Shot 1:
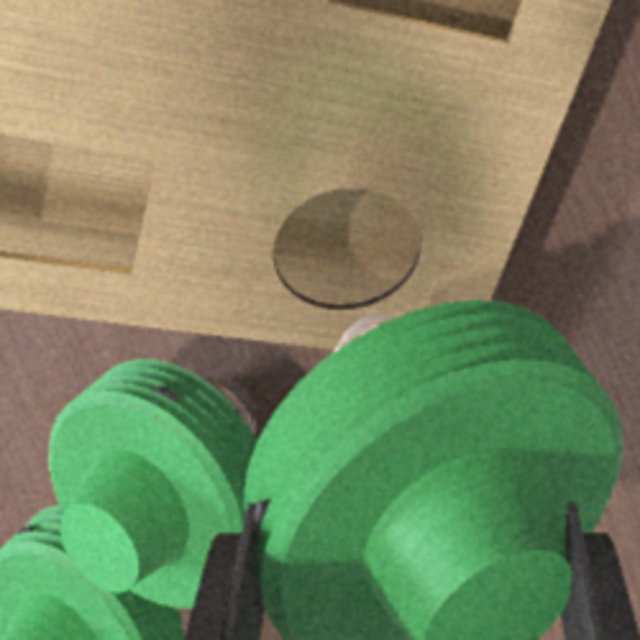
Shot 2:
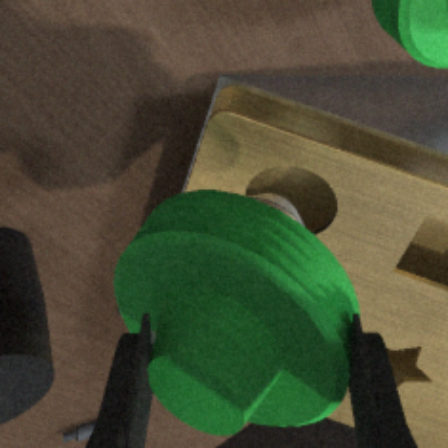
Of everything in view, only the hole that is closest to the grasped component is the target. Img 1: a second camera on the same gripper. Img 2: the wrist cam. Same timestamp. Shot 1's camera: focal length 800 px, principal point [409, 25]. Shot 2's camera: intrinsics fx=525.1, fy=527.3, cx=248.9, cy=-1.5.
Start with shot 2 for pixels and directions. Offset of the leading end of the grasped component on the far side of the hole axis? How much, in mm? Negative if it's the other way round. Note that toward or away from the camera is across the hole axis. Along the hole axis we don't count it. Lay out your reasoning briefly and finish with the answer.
Shot 2: tip at [274, 214], hole at [290, 203]
Shot 1: tip at [374, 343], hole at [348, 251]
Let g be the gap along the axis, d the offset away from shot 2's camera, and s the offset to the right in shot 2
s ≈ -4.3 mm
In shot 2 it looks 3.5 mm out along the axis: 0.69 g + 0.72 d + 0.01 s = 3.5
In shot 1 it looks 17.4 mm out along the axis: 0.61 g - 0.78 d - 0.11 s = 17.4
Solving: g = 15.3 mm, d = -9.7 mm
Answer: -9.7
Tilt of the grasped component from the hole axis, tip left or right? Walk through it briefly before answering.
Tip at [274, 214]
50 mm back along its center line: [198, 387]
If it were straight, that would be at [249, 400]
The difference has a component of 52.8 px left
At about 4.89 px/mm, that's 52.8 / 4.89 = 10.8 mm
Its rear end leans asin(10.8 / 50) = 12° that way, so its tip points right
Answer: right
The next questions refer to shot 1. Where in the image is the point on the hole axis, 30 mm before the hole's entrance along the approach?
[361, 364]
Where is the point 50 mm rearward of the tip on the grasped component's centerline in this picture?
[493, 600]
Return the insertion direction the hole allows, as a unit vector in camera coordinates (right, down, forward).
[-0.15, -0.37, 0.92]
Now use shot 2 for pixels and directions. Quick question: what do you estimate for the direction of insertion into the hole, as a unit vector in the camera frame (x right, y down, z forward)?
[0.15, -0.38, 0.91]
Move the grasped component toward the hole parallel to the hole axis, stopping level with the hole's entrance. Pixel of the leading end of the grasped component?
[280, 177]
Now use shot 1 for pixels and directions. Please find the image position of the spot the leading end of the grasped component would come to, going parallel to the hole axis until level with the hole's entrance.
[367, 288]
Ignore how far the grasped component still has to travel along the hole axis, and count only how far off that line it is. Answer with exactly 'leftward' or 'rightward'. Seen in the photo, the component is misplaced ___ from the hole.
rightward
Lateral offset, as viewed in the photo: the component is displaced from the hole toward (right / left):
Right
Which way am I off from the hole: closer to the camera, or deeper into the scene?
Deeper into the scene.
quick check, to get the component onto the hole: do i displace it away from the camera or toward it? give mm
toward the camera, 10.2 mm
